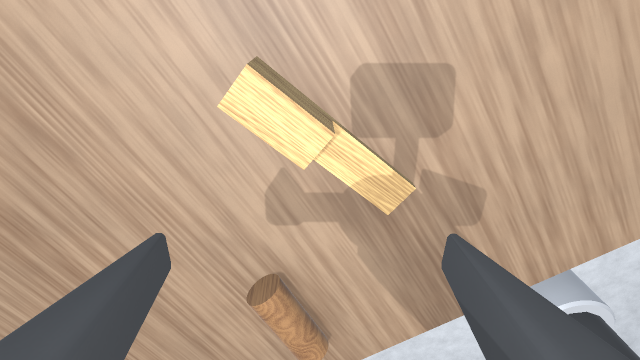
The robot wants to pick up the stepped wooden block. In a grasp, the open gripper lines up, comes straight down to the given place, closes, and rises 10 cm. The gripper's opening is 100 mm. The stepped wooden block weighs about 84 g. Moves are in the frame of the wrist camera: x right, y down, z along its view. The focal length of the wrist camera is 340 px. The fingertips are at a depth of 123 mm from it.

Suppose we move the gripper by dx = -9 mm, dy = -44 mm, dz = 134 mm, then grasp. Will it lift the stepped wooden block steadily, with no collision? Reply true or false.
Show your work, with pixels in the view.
Open fingertips: (235, 154) and (368, 155)
Their height above the table: 22 mm
Way in: clear.
The fingers overlap it by 22 mm from their tips.
They meet a corner or a slope.
That's too steep for friction to hold.
Answer: false

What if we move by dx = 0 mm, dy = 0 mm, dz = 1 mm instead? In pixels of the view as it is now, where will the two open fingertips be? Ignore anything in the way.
(169, 249) and (443, 249)

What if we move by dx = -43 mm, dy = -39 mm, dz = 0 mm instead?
(47, 140) and (326, 143)

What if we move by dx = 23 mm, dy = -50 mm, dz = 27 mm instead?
(248, 123) and (473, 126)

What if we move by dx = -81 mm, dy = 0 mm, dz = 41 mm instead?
(37, 232) and (247, 232)

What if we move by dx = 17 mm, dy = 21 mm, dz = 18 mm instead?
(228, 291) and (469, 290)

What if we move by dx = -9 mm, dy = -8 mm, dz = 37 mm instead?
(183, 216) and (396, 217)

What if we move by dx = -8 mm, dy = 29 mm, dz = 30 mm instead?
(179, 300) and (402, 299)

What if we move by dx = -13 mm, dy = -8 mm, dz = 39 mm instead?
(176, 216) and (387, 217)
